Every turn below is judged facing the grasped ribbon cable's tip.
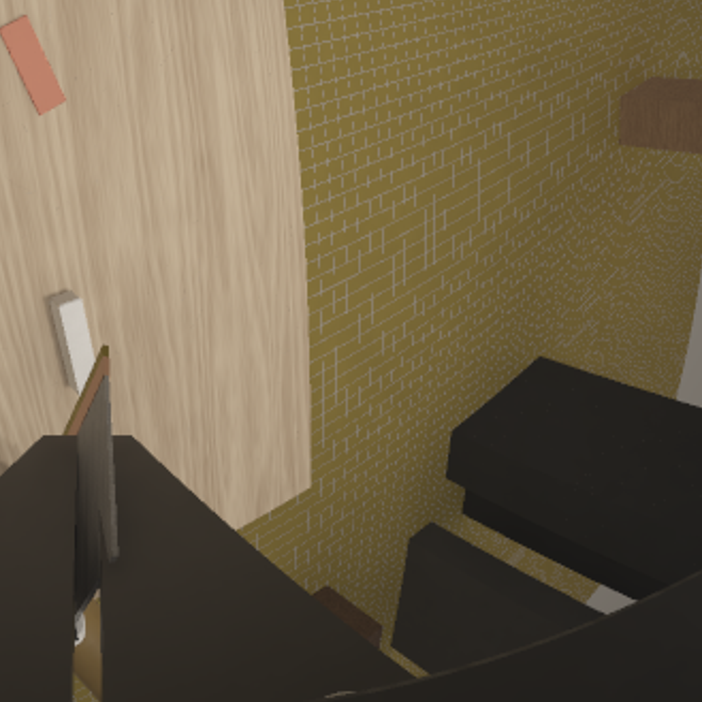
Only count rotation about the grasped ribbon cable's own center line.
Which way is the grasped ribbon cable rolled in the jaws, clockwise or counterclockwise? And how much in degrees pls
19.9° counterclockwise
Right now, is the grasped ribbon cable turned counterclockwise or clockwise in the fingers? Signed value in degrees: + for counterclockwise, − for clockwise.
19.9
